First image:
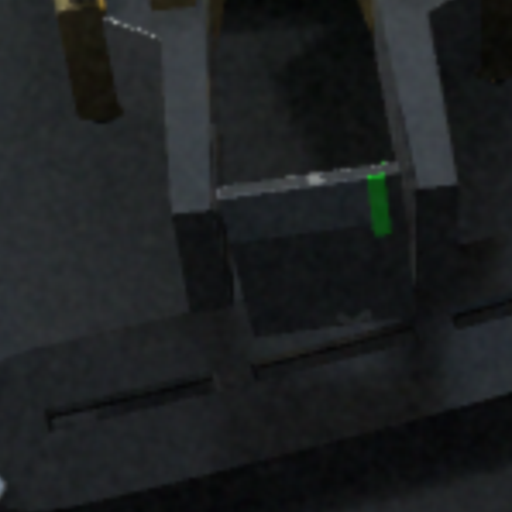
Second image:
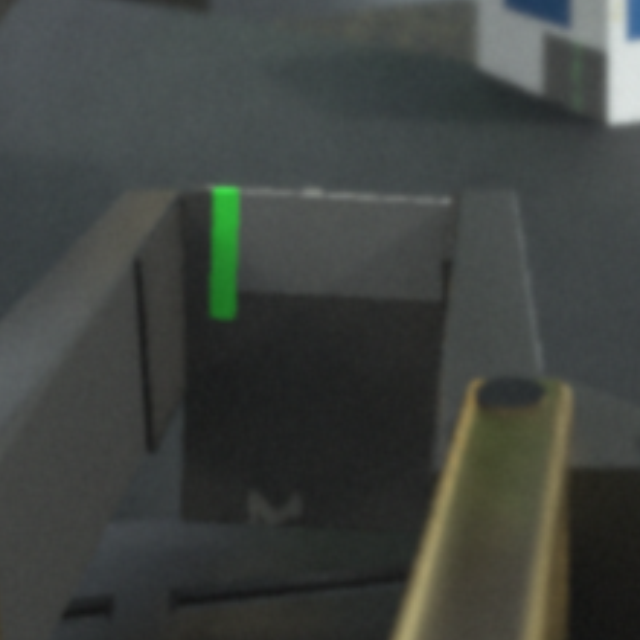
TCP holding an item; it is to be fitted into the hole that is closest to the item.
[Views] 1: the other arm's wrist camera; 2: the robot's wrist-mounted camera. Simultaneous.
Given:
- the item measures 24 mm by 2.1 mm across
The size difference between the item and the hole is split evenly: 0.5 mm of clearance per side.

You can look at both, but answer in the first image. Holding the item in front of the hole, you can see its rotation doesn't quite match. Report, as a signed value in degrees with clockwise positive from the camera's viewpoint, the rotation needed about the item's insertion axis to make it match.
-11.2 degrees

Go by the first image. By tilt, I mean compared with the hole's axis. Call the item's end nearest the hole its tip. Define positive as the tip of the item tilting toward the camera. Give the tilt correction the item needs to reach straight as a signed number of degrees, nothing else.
7.1

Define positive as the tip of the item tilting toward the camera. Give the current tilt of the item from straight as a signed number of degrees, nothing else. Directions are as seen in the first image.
-7.1

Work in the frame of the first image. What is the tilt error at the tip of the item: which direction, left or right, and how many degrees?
Right, 3.1°

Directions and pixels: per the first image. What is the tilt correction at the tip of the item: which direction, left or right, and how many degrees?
Left, 3.1°

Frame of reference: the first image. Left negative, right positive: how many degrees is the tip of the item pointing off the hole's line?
3.1°
